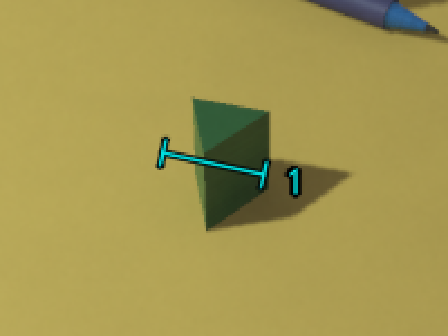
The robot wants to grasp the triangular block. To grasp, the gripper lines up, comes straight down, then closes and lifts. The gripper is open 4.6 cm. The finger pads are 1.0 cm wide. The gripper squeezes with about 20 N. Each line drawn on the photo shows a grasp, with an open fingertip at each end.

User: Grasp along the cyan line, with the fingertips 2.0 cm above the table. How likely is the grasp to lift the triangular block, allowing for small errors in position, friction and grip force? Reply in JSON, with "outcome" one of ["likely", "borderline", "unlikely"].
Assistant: {"outcome": "likely"}
